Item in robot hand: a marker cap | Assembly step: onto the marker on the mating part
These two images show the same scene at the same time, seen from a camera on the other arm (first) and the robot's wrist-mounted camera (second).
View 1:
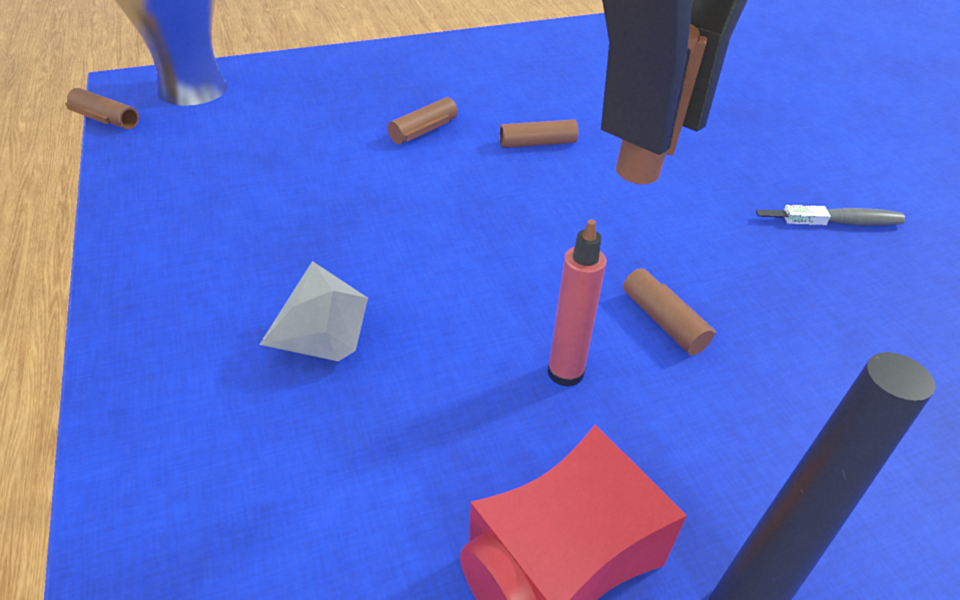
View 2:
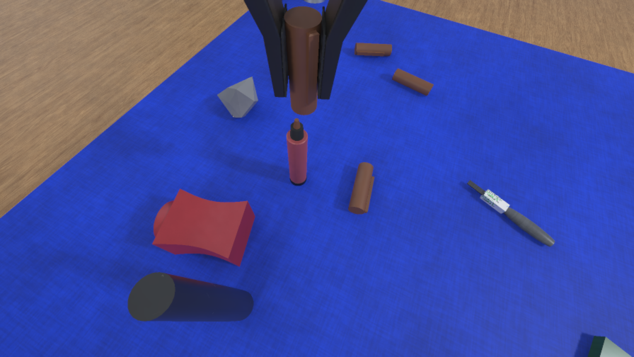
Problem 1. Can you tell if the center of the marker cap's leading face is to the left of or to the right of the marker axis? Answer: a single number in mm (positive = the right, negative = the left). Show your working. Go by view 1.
Lower end at x=637, y=171, marker at x=591, y=221
Gap along the axis ≈ 23.1 mm
Pushed straight on, it lands at x=625, y=229
Its miss has a component of 34.1 px to the right
Scale that way ≈ 2.96 px/mm
Offset = 34.1 / 2.96 = 11.5 mm
Answer: 11.5
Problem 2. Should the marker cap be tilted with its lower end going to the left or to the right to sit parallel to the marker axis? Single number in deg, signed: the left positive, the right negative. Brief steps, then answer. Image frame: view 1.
Lower end at x=637, y=171
10 mm back along its center line: x=644, y=144
If it were straight, that would be at x=643, y=143
The difference has a component of 0.9 px to the right
At about 3.32 px/mm, that's 0.9 / 3.32 = 0.3 mm
Its tail end leans asin(0.3 / 10) = 2° that way, so its lower end points to the left
Answer: -2
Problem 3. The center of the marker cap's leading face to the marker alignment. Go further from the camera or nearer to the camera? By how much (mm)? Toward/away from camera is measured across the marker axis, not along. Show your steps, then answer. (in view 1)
View 1: lower end at x=637, y=171, marker at x=591, y=221
View 2: lower end at x=303, y=105, marker at x=296, y=119
Let g be the gap along the axis, d the offset away from view 1's camera, and s the offset to the right in view 1
s ≈ 11.5 mm
In view 1 it looks 17.7 mm out along the axis: 0.81 g + 0.59 d - 0.02 s = 17.7
In view 2 it looks 4.1 mm across the axis (right is positive): 0.89 d + 0.46 s = 4.1
Solving: g = 23.1 mm, d = -1.3 mm
Answer: 1.3 mm further
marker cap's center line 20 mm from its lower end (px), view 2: x=303, y=74
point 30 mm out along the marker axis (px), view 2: x=295, y=81
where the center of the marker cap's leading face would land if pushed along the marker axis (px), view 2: x=303, y=133
